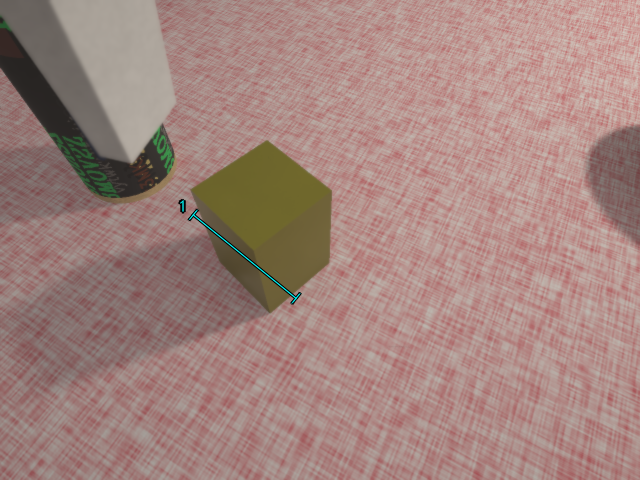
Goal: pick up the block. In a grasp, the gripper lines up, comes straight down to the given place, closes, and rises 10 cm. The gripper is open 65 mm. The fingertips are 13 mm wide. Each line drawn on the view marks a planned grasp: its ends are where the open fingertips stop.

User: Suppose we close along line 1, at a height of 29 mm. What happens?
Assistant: It's held firmly, and lifts cleanly.
